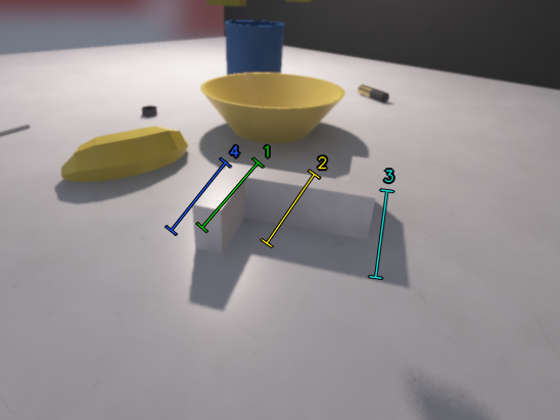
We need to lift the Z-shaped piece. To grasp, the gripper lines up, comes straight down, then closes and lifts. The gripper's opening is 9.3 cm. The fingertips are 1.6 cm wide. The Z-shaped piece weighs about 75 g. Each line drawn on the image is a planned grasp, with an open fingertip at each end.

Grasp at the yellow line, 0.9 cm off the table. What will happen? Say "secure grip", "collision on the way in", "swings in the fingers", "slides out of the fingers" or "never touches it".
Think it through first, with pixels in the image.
Open fingertips: [266, 243] and [314, 174]
Way in: clear.
The fingers overlap it by 2.0 cm from their tips.
Width at the pads: 1.7 cm
Once gripped, the pads press on it head-on.
Weight: about 75 g
Center of mass: [294, 199], 0.1 cm horizontally from the middle of where it's gripped
The pads can hold that.
Answer: secure grip
